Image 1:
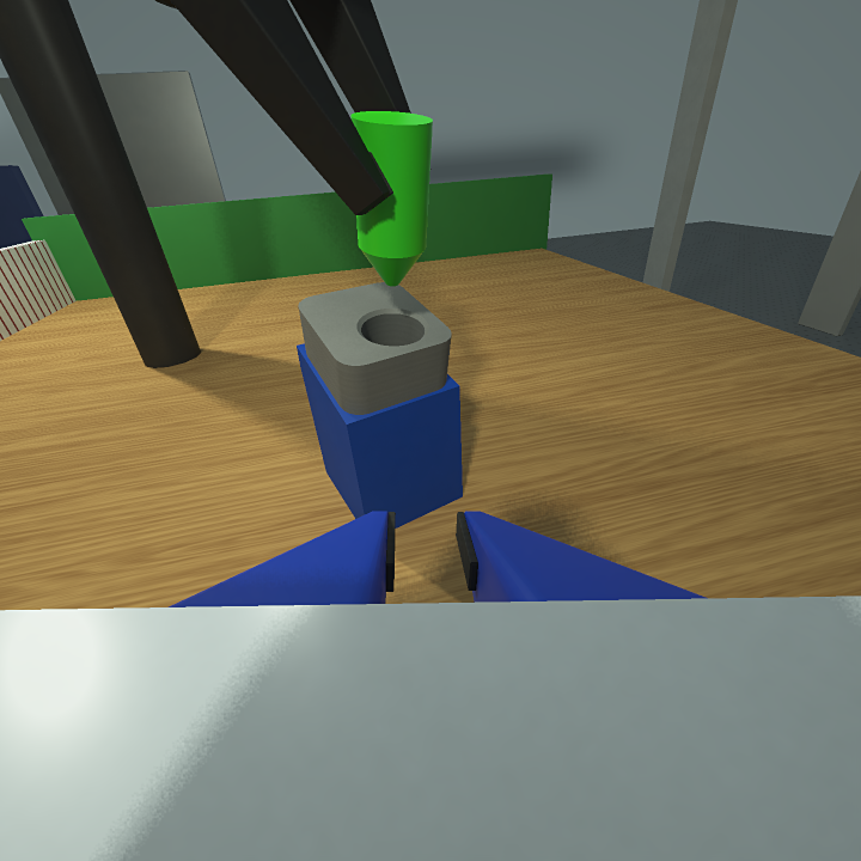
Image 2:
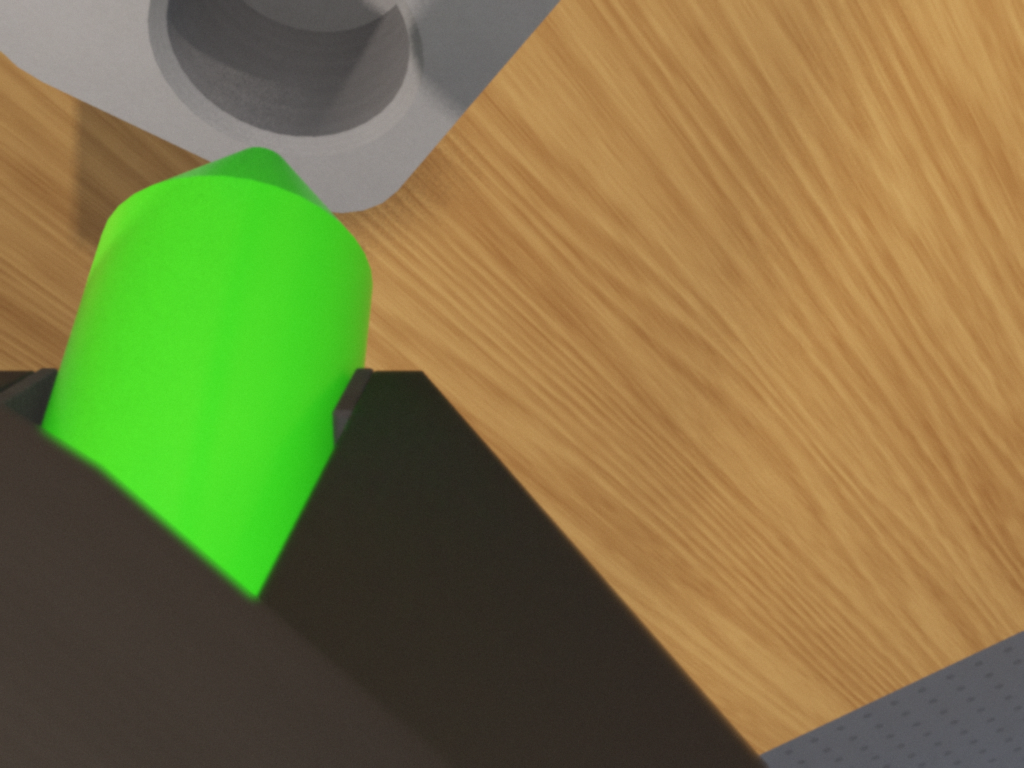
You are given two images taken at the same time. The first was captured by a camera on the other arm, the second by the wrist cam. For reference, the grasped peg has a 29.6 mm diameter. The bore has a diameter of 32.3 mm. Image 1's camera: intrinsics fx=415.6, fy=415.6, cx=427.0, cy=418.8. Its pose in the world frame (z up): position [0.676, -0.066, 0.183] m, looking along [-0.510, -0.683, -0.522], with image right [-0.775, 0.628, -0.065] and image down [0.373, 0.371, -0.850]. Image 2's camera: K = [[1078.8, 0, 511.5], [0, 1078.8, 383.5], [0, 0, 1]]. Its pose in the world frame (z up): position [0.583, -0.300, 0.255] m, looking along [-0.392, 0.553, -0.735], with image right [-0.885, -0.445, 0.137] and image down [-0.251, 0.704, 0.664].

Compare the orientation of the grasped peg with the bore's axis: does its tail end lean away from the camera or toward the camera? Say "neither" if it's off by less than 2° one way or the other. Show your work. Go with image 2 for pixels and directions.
If it were straight, the grasped peg would be seen about 43° from end-on
It's seen about 43° from end-on
Its tail end leans 43 - 43 = 0°
=> neither
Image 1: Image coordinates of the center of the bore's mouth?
[393, 326]
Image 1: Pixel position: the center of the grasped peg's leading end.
[392, 283]
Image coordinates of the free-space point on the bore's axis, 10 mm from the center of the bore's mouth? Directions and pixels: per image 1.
[393, 308]
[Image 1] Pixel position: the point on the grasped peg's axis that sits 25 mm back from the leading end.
[392, 227]
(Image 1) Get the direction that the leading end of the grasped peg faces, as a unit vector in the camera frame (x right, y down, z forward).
[-0.06, 0.73, 0.68]
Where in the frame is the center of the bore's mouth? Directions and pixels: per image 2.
[287, 52]
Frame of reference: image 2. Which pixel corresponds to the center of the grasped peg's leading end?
[261, 167]
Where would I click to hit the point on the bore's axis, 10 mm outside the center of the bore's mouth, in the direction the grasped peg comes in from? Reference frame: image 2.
[278, 100]
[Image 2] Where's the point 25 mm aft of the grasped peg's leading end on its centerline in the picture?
[229, 325]
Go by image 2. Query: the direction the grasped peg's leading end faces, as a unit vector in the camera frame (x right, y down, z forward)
[0.00, -0.80, 0.60]
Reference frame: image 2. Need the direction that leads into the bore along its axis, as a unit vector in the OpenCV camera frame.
[0.00, -0.80, 0.60]
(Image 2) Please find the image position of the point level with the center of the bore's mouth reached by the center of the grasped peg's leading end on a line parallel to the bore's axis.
[285, 51]
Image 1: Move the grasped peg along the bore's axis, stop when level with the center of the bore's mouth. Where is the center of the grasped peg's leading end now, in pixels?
[392, 326]
